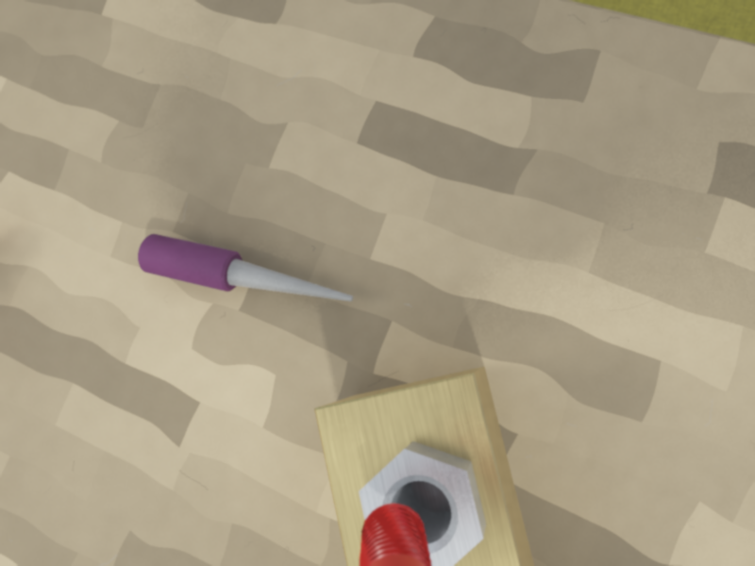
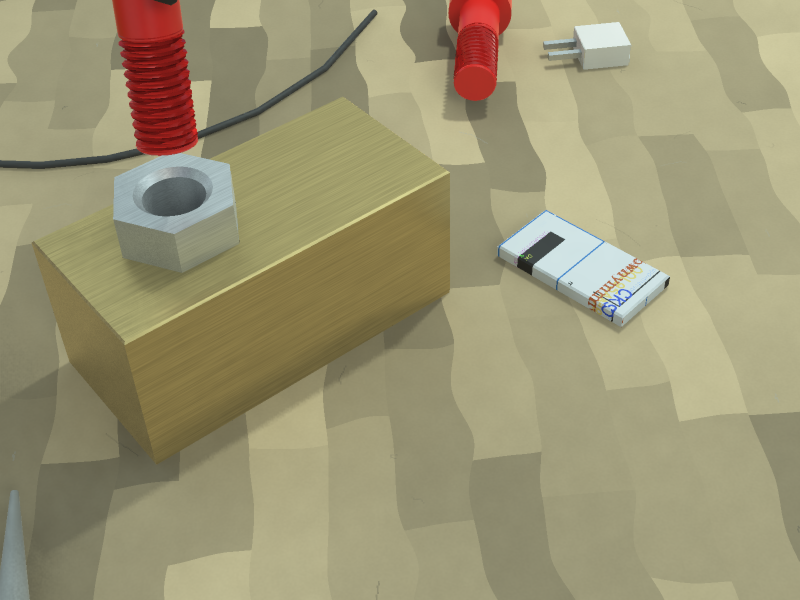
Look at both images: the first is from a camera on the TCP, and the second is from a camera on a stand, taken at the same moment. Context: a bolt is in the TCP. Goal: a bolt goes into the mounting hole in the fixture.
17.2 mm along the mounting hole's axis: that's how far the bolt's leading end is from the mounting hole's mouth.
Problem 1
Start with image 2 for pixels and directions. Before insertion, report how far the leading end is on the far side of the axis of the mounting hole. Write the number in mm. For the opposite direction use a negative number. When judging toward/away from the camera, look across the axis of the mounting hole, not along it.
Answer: -3.6
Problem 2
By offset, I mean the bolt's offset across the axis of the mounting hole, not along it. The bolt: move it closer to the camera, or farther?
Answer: Farther
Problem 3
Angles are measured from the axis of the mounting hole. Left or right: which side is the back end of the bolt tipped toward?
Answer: Right
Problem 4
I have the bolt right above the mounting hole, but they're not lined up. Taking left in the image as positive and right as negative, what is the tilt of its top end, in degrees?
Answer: -3°
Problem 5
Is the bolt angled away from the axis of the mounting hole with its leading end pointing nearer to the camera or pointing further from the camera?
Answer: Nearer
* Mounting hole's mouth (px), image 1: [419, 514]
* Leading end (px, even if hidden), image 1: [392, 533]
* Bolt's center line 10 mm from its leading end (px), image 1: [394, 551]
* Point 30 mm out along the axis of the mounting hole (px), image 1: [397, 551]
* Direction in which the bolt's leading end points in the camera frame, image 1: [-0.01, 0.00, 1.00]
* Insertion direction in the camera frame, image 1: [0.23, 0.09, 0.97]
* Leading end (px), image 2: [167, 144]
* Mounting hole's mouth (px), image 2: [172, 190]
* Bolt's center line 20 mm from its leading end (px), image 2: [156, 67]
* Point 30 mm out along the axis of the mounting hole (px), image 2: [153, 94]
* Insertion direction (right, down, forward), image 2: [0.03, 0.72, 0.69]
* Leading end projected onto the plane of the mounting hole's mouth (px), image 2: [178, 198]
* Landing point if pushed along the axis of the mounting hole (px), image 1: [405, 514]
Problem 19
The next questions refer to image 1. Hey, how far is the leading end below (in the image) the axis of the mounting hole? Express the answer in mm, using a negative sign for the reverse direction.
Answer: 0.3
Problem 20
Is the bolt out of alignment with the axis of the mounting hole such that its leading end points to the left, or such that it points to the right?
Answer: Left
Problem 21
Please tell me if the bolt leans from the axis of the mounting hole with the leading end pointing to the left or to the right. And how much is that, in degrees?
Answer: 14° left
